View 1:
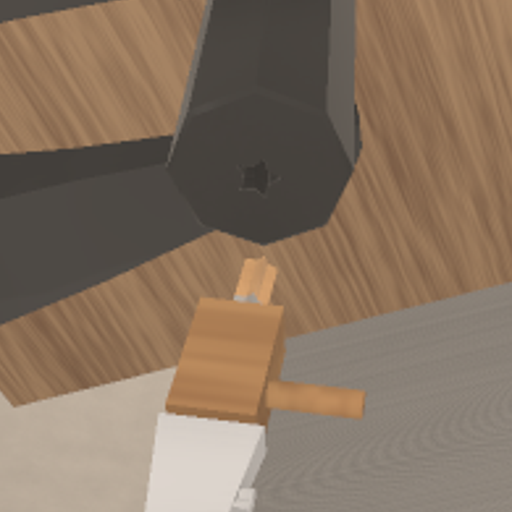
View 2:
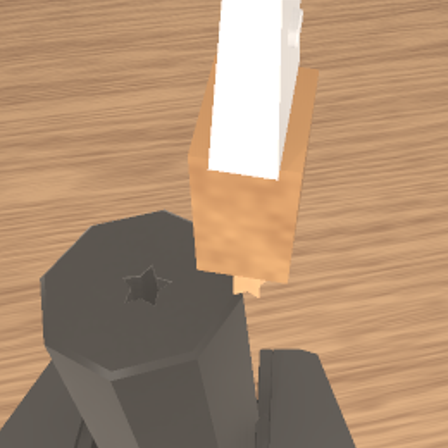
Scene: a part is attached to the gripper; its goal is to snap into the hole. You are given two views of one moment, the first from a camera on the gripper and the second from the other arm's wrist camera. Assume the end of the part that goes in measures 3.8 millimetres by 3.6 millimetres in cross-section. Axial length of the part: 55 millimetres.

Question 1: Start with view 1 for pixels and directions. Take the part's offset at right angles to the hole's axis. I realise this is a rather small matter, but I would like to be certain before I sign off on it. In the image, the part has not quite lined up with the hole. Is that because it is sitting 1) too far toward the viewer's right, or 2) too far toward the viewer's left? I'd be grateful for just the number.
1
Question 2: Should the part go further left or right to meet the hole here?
left
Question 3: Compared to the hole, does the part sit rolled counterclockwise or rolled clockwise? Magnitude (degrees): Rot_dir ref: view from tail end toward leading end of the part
1° clockwise
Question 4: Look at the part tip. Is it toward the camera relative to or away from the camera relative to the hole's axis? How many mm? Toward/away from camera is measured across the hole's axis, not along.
10.2 mm away
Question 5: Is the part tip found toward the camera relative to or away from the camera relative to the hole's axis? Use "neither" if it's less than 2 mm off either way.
away
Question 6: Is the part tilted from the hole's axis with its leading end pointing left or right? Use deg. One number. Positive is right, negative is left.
7
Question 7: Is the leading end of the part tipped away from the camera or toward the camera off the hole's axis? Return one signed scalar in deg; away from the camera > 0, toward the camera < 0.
-7
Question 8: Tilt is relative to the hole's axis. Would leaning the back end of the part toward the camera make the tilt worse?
No
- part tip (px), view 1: [260, 266]
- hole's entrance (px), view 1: [257, 178]
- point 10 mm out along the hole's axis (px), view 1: [250, 231]
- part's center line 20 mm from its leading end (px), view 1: [222, 401]
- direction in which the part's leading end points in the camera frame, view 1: [0.17, -0.73, 0.66]
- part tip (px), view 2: [249, 281]
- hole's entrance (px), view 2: [145, 286]
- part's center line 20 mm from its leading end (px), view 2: [255, 149]
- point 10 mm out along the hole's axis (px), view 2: [125, 218]
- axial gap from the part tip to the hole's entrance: 2.2 mm
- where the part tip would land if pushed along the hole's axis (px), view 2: [250, 295]
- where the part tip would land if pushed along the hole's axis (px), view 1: [261, 255]
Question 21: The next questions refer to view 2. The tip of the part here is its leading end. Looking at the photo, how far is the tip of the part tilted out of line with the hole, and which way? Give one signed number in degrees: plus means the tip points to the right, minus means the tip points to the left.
-3°
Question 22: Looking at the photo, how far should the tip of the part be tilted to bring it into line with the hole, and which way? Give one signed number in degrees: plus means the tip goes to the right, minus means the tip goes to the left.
3°
